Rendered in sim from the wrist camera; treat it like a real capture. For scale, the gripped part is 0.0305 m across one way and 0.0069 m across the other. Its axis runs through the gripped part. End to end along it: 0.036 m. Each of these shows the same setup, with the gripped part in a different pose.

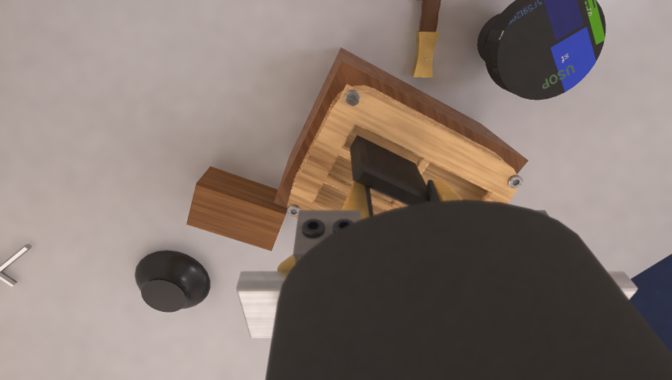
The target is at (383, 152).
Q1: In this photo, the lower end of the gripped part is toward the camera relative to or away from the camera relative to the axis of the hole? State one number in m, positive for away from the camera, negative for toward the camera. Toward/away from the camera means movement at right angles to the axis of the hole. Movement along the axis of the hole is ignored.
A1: 0.001
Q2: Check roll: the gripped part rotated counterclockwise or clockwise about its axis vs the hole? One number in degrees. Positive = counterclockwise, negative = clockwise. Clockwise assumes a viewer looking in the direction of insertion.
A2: 0
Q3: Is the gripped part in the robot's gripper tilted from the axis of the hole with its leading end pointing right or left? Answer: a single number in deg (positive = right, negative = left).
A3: 0
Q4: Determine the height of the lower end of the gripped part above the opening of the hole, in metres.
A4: 0.000 m

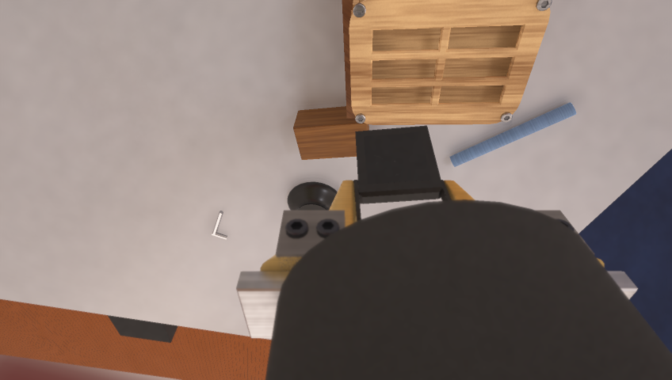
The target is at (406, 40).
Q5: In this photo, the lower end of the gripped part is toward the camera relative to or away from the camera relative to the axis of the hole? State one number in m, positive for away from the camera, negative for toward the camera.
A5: 0.015
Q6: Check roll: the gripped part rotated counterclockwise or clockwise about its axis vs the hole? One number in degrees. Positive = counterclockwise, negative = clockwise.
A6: 3
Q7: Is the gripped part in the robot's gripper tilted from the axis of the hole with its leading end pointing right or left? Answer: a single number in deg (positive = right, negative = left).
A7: -3
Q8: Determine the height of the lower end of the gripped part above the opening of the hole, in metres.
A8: 0.060 m
